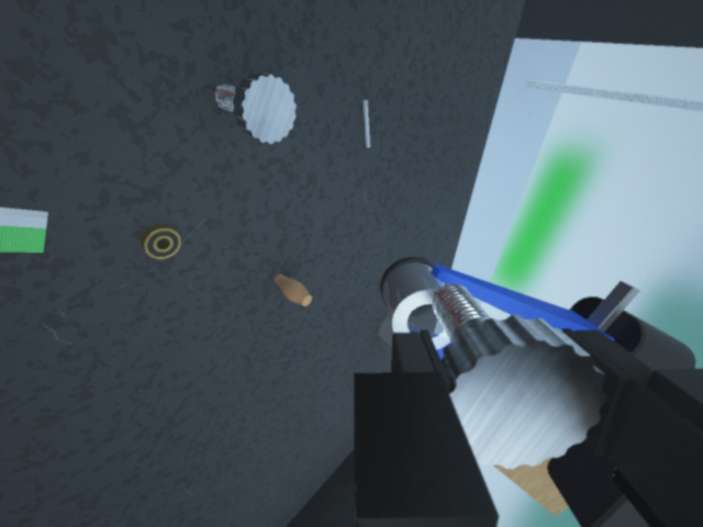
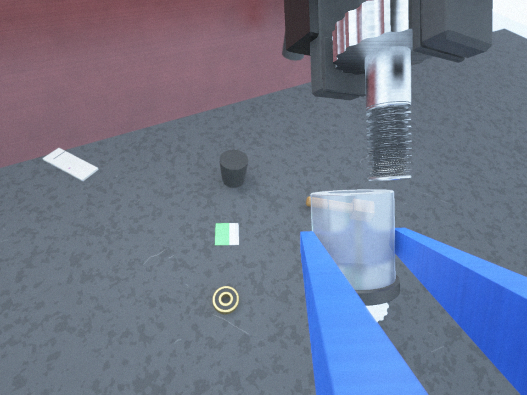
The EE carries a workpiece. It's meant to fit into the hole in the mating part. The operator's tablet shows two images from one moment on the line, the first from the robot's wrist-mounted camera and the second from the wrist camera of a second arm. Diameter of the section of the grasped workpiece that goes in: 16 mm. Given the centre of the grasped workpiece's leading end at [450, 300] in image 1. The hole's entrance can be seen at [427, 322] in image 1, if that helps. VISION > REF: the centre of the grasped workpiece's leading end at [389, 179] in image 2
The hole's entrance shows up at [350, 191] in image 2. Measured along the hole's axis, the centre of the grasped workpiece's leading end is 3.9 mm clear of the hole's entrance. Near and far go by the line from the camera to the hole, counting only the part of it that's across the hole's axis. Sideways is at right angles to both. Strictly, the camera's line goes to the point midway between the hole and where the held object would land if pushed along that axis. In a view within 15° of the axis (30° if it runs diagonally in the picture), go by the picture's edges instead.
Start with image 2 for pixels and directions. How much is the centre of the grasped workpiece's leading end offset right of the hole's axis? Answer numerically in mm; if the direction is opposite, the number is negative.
14
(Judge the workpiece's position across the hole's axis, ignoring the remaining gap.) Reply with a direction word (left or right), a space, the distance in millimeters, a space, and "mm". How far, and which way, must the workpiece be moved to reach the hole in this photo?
left 14 mm
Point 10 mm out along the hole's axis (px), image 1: [433, 335]
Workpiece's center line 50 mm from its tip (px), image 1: [510, 390]
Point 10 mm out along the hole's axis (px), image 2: [349, 165]
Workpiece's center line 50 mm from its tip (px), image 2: [386, 42]
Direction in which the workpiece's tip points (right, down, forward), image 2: [0.05, 1.00, 0.08]
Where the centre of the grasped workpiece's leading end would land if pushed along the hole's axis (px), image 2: [389, 190]
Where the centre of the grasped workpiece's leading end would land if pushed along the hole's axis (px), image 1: [447, 296]
